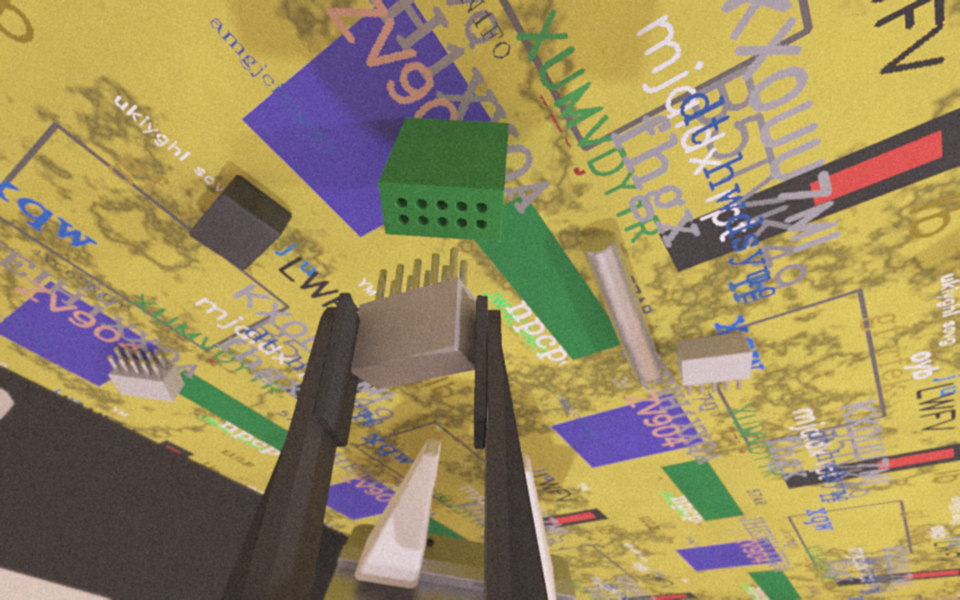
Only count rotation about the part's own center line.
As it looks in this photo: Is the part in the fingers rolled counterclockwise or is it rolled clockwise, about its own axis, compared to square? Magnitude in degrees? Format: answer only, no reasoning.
Counterclockwise, 26°
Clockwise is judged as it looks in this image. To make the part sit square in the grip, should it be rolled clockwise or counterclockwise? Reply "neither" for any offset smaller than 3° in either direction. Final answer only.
Clockwise
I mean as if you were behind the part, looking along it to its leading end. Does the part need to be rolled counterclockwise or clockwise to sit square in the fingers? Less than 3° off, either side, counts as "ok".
Clockwise
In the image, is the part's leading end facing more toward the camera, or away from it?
Away
